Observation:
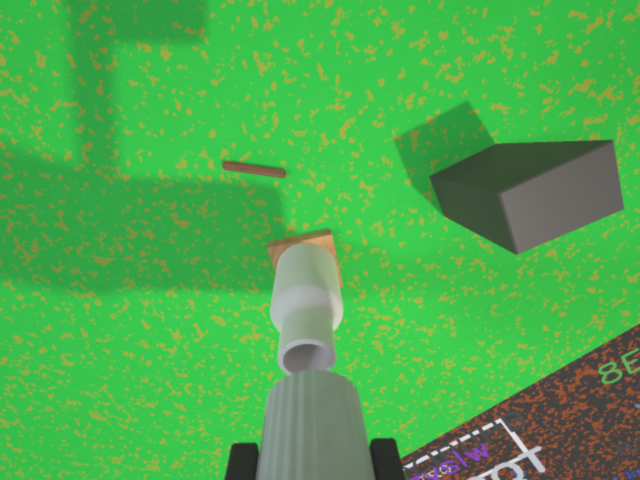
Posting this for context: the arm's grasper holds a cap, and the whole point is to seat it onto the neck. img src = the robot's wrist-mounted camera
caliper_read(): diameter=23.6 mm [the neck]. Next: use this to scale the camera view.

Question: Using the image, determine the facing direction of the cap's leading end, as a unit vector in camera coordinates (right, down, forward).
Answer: [-0.04, -0.43, 0.90]
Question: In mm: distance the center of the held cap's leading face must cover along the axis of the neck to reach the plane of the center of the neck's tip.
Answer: 20.6 mm
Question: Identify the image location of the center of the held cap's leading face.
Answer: (313, 402)
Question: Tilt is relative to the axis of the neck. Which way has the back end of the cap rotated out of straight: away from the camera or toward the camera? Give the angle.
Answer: Toward the camera, 3°
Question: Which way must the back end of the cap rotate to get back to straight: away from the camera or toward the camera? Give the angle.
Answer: Away from the camera, 3°
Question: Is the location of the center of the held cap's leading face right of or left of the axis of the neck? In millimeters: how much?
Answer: right, 2.0 mm
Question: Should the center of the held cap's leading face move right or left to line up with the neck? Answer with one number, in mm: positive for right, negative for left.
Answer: -2.0
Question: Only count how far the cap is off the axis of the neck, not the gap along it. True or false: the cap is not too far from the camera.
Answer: True
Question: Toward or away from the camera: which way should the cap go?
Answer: Away from the camera
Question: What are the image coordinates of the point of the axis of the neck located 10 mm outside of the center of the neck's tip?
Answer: (307, 384)
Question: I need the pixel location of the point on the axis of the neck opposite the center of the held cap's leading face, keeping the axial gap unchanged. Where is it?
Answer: (307, 414)
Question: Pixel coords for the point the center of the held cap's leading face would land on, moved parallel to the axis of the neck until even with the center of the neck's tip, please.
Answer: (312, 349)
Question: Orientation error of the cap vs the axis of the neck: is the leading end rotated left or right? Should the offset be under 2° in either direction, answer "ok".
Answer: ok
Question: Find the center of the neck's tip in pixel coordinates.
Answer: (307, 360)
